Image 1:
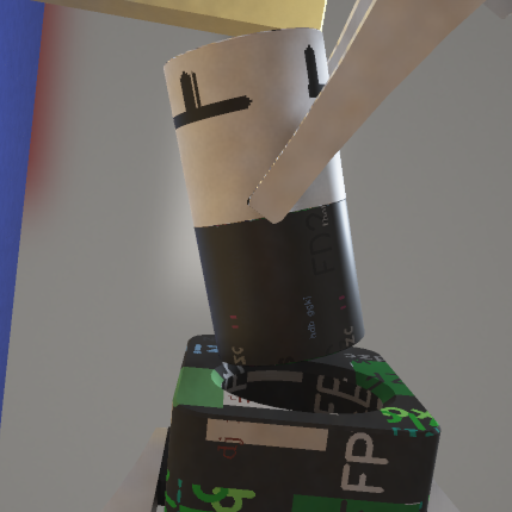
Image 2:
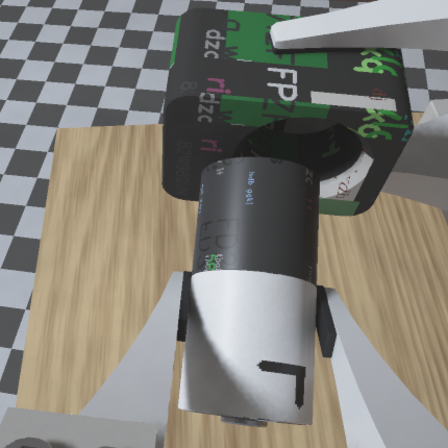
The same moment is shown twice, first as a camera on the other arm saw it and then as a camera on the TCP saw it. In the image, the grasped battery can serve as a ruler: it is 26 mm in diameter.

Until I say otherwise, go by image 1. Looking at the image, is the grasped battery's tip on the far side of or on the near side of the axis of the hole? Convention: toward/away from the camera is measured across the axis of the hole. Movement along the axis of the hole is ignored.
far side
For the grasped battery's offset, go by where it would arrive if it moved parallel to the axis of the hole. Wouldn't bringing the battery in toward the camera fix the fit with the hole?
Yes
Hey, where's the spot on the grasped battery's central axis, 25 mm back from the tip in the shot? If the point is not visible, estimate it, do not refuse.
(267, 204)
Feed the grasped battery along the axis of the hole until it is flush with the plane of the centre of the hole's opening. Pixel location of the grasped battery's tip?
(288, 367)
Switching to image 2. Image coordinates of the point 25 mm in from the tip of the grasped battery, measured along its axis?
(252, 289)
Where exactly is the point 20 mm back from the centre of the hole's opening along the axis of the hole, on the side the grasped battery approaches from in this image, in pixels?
(302, 240)
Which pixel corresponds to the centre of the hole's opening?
(301, 162)
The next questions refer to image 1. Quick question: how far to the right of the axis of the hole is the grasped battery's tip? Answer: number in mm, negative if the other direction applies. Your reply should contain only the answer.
-2.7
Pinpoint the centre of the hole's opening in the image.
(302, 382)
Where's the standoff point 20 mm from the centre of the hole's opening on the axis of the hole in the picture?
(316, 263)
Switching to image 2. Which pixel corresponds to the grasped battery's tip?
(259, 178)
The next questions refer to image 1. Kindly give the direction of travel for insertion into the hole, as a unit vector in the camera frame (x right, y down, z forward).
[-0.08, 0.97, 0.24]
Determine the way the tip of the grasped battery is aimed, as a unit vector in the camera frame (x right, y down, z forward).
[0.19, 0.96, 0.23]
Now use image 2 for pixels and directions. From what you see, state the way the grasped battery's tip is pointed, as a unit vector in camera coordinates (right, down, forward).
[0.11, -0.94, 0.33]
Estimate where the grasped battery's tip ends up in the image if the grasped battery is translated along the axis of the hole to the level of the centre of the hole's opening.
(260, 163)
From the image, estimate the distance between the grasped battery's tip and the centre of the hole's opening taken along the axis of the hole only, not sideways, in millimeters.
4.2
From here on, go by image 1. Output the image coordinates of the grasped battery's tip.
(290, 345)
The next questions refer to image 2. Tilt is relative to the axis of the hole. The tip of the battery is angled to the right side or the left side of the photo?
It is angled to the right side.
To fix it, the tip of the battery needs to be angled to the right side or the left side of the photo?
It needs to be angled to the left side.
